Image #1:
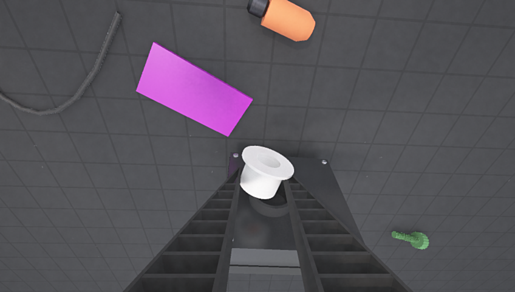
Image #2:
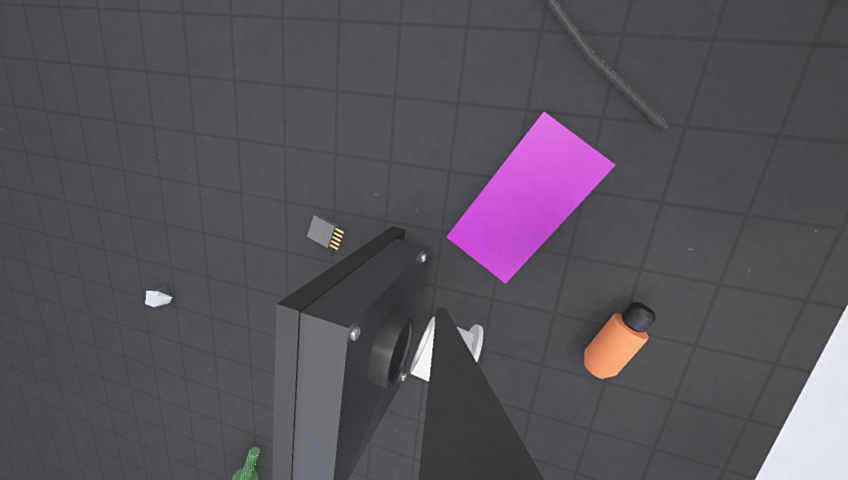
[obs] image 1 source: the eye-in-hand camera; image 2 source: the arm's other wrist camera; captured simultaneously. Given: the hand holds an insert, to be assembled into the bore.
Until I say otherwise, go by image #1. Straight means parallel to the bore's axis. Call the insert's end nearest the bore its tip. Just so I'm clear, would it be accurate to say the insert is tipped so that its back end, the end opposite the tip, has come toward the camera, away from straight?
No

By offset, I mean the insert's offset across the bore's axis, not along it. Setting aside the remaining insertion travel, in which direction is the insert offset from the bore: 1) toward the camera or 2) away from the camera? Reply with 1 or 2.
1

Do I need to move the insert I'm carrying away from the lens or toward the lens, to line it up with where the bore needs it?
I need to move it away from the lens.

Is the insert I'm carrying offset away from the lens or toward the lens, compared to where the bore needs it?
It's offset toward the lens.

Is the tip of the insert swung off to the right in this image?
No.

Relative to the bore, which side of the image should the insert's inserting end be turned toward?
Right

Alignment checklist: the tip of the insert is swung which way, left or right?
left

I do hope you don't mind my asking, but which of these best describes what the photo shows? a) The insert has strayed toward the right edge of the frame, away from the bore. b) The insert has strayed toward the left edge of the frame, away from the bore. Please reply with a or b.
b

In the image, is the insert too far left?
Yes

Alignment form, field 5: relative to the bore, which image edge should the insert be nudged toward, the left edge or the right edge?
Right edge
